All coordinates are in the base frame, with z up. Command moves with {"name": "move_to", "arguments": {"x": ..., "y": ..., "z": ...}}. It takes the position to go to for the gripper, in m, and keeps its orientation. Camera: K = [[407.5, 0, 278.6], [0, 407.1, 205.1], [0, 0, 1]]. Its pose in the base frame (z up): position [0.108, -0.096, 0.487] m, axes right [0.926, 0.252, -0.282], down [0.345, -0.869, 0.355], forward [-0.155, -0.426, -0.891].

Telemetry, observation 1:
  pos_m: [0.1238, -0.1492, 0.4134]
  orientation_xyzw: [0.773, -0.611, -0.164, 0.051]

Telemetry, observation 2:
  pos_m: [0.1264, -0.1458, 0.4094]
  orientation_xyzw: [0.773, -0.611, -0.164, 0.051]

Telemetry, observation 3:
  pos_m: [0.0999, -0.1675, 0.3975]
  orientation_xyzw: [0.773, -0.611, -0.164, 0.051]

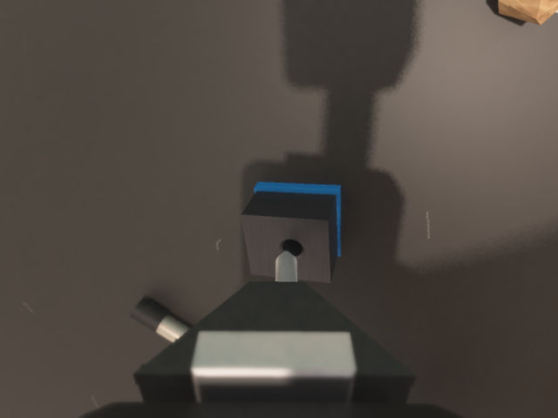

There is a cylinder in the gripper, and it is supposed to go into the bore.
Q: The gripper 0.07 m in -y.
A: {"name": "move_to", "arguments": {"x": 0.0999, "y": -0.2375, "z": 0.3975}}
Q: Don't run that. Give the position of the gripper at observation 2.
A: [0.1264, -0.1458, 0.4094]
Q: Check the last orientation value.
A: [0.773, -0.611, -0.164, 0.051]
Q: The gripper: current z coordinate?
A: 0.3975 m
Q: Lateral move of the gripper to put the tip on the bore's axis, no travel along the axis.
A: {"name": "move_to", "arguments": {"x": 0.1011, "y": -0.1673, "z": 0.3975}}
